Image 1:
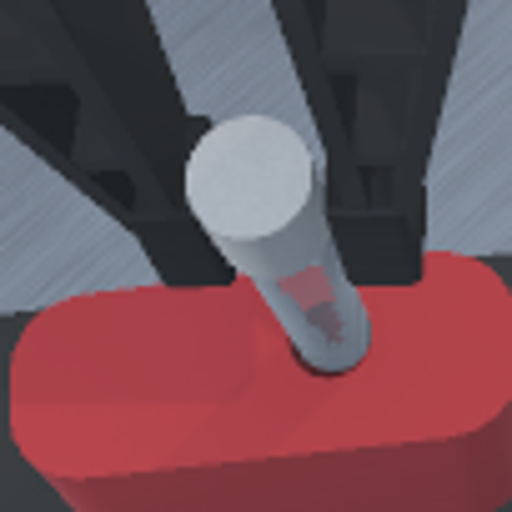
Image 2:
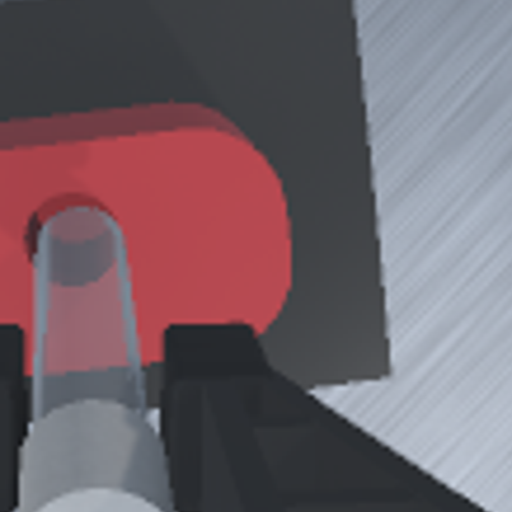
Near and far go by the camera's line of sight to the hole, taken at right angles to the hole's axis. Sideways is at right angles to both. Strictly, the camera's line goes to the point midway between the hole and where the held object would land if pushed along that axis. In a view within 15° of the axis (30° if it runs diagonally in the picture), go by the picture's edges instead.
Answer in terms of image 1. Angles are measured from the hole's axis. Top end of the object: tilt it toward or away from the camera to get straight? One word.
away
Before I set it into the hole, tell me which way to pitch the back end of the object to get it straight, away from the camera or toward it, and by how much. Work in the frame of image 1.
Away from the camera by 10°
